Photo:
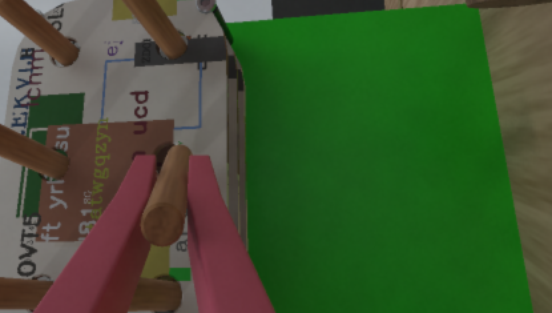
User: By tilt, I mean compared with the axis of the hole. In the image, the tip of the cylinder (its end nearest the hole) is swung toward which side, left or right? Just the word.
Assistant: left
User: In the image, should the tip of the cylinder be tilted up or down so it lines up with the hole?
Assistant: down
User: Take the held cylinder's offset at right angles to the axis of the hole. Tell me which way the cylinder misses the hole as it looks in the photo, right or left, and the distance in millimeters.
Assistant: Right, 3.7 millimeters
